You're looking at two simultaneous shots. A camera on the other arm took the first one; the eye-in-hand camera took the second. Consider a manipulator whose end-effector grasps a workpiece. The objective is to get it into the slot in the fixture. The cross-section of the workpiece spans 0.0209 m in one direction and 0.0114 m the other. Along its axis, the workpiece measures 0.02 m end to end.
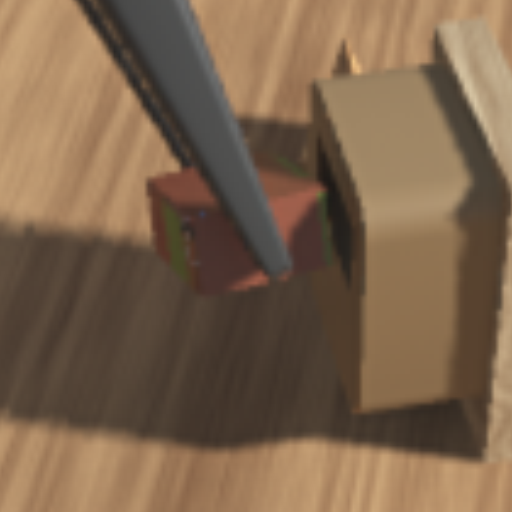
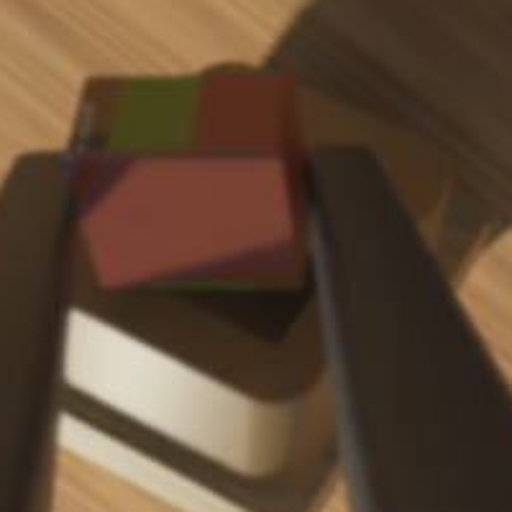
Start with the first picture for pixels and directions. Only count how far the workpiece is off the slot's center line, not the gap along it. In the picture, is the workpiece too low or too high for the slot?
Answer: It's too high in the picture.

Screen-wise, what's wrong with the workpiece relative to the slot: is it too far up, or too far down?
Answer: It's too far up on the screen.

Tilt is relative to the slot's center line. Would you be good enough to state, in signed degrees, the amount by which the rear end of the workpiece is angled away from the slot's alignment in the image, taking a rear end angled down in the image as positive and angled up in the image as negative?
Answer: +4.9°

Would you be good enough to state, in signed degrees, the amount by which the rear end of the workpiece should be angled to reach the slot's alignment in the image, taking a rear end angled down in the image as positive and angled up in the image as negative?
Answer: -4.9°

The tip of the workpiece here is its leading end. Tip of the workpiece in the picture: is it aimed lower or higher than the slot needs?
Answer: higher

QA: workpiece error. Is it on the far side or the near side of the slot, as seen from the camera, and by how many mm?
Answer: Near side, 1.3 mm

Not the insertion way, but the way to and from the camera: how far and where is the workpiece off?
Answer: 1.3 mm too close to the camera

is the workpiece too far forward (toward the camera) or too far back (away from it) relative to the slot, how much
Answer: too far forward, 1.3 mm

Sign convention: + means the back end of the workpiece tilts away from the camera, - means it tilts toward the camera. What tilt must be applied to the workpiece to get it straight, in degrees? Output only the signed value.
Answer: +8.2

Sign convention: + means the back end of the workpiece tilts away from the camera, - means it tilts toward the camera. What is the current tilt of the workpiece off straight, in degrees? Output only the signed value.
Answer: -8.2

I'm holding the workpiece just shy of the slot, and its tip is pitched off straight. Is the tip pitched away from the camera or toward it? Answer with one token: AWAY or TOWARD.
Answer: AWAY
